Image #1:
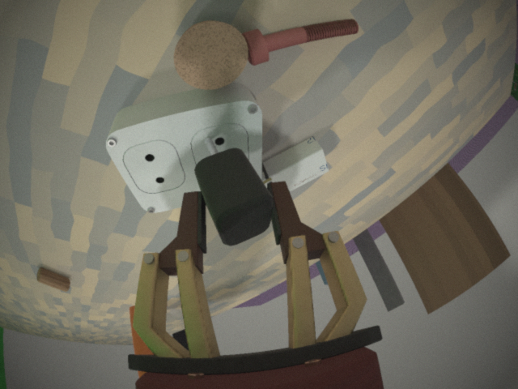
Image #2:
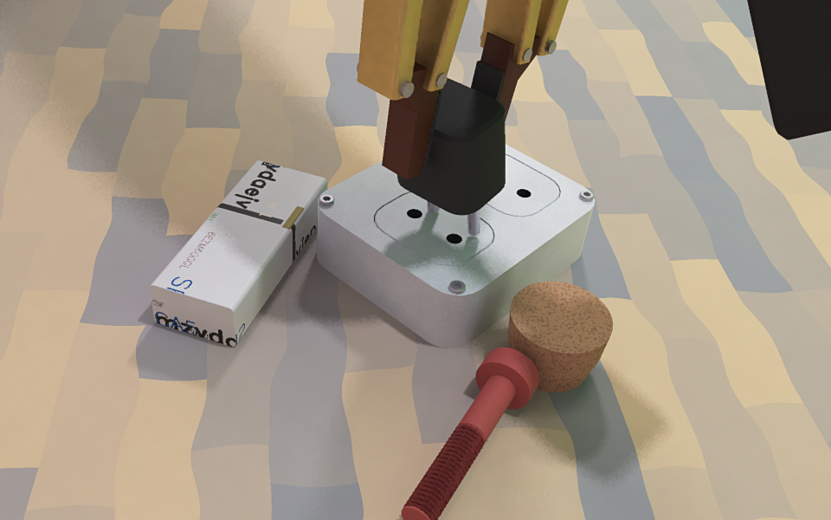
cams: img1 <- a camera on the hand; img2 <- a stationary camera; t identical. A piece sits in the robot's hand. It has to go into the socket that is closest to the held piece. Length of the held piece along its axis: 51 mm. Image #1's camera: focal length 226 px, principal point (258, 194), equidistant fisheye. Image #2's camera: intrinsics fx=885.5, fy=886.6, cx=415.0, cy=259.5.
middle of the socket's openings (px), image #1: (221, 153)
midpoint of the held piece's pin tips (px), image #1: (210, 152)
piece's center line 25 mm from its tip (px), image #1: (226, 183)
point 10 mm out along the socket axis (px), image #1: (224, 165)
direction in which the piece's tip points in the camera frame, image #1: [-0.45, -0.74, 0.50]
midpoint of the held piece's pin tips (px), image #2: (453, 221)
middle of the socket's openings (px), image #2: (434, 226)
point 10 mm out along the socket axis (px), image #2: (437, 203)
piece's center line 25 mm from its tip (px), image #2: (450, 167)
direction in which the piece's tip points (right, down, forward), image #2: [0.08, 0.69, 0.72]
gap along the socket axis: 1.1 mm
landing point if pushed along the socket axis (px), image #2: (453, 223)
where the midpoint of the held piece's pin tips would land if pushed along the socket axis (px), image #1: (210, 151)
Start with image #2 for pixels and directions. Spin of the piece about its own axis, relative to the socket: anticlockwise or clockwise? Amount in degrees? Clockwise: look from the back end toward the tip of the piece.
anticlockwise, 1°
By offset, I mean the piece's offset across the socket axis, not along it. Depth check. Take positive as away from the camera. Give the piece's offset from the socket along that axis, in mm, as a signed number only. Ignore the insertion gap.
+3.1
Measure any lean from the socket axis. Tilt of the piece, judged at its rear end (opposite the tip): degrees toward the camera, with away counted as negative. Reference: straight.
6°
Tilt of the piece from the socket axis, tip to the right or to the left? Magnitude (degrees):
right, 9°
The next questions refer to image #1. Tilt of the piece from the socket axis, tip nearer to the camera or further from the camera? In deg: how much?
nearer, 4°
